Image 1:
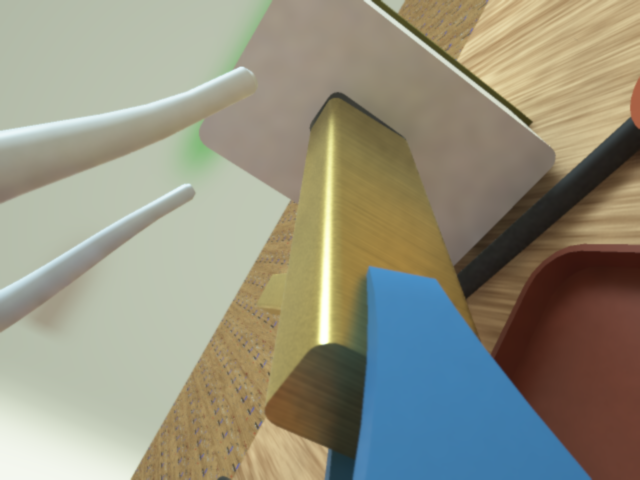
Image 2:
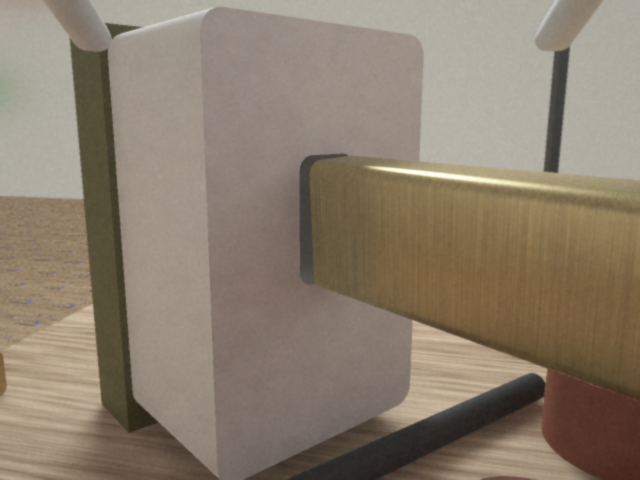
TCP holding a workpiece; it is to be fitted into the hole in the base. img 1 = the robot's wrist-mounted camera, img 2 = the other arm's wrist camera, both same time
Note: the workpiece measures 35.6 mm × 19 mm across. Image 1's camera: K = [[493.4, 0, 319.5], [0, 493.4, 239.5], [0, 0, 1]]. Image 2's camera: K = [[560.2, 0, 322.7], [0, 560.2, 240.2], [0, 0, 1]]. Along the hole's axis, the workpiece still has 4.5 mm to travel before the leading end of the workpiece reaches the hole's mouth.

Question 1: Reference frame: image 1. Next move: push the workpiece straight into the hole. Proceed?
No. Turn the workpiece 3 deg clockwise, as seen from its back end. Then slide it straight in.

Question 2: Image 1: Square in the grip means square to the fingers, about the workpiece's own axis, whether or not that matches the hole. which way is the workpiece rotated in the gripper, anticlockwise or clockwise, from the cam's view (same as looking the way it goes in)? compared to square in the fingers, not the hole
clockwise
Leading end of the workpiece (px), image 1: (359, 140)
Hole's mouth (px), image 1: (358, 136)
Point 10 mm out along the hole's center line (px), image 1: (359, 144)
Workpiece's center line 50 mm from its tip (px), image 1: (365, 194)
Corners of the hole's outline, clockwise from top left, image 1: (335, 87), (411, 142), (380, 181), (305, 130)
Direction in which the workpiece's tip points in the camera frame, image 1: [0.03, -0.50, 0.87]
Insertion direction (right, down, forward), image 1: [0.04, -0.49, 0.87]
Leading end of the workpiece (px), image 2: (338, 221)
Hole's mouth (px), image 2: (327, 219)
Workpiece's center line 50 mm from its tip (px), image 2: (495, 255)
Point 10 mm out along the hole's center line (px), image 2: (351, 224)
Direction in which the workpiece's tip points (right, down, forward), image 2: [-0.65, -0.17, 0.74]
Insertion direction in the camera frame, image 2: [-0.65, -0.17, 0.74]
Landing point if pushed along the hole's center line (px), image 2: (327, 219)
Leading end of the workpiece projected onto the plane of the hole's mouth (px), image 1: (358, 136)

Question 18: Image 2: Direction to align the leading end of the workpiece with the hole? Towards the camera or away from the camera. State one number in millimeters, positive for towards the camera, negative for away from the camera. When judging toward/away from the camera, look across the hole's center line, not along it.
0.1
